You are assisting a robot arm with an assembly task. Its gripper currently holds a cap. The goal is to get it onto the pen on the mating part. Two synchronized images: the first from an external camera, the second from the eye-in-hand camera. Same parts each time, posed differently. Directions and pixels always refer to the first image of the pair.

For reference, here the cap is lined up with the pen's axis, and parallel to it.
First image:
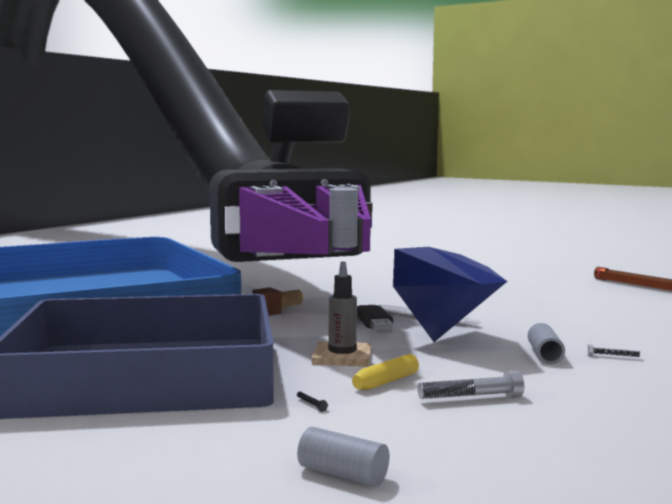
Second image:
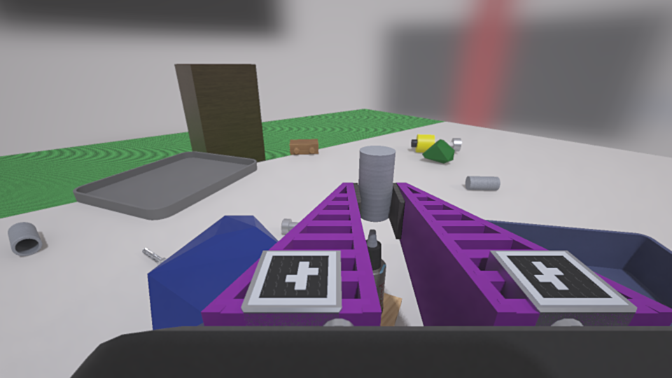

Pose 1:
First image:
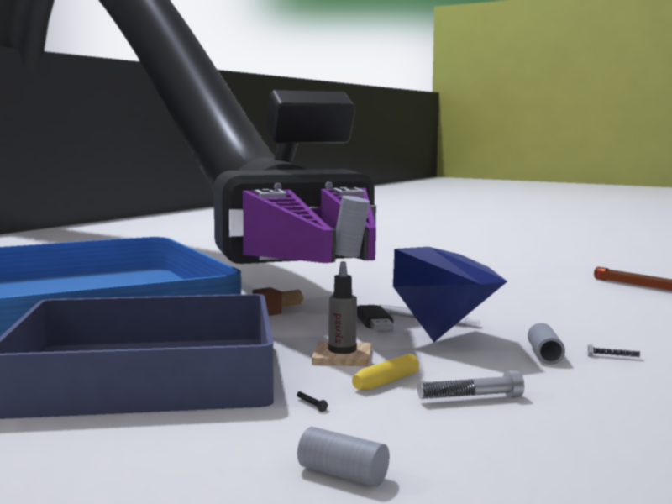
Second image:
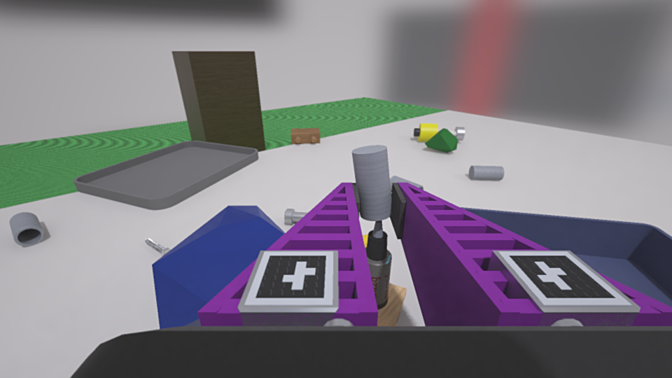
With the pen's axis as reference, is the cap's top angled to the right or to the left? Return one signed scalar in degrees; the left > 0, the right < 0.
-10
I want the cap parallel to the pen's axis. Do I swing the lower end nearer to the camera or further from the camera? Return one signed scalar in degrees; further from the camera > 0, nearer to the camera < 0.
-3
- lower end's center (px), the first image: [345, 253]
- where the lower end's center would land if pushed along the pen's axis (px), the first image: [345, 261]

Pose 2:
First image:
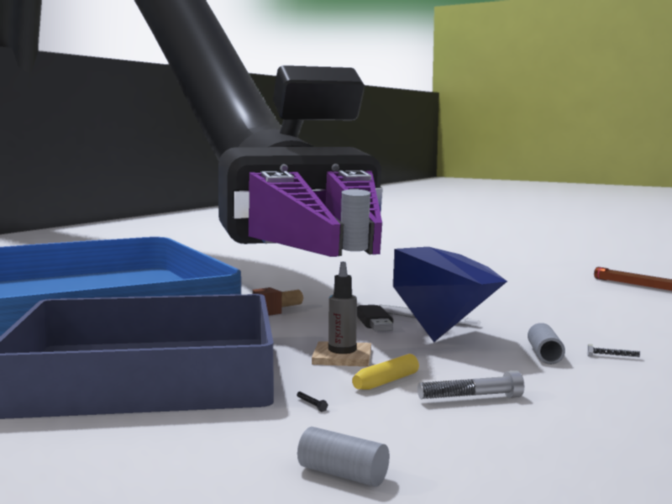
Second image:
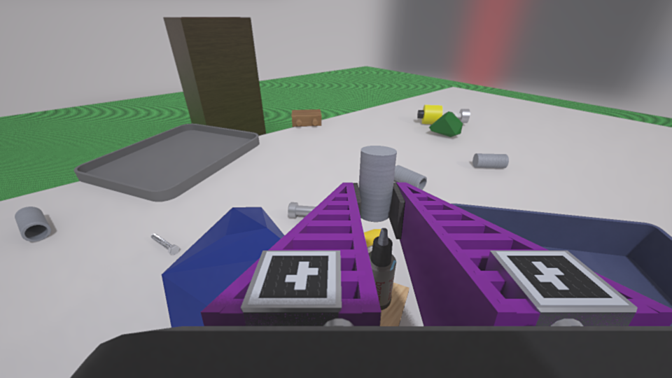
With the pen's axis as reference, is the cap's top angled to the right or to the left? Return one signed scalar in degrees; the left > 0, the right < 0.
-1
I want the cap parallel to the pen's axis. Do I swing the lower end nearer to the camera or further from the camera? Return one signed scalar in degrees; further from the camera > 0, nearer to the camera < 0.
-8
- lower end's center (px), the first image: [353, 247]
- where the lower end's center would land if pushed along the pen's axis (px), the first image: [353, 261]

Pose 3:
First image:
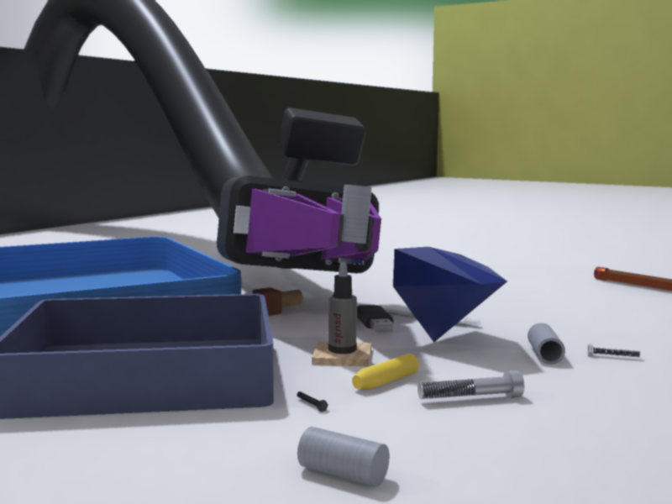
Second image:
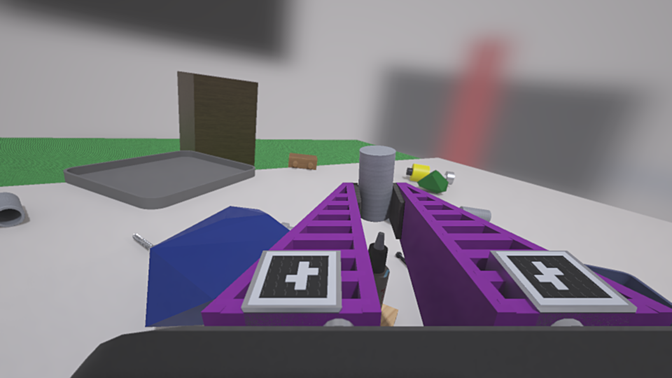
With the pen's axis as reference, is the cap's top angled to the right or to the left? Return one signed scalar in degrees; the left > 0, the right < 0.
-5
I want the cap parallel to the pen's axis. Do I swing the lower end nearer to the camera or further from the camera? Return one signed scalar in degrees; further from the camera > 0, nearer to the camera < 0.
8
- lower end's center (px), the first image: [352, 242]
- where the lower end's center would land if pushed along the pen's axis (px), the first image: [352, 260]
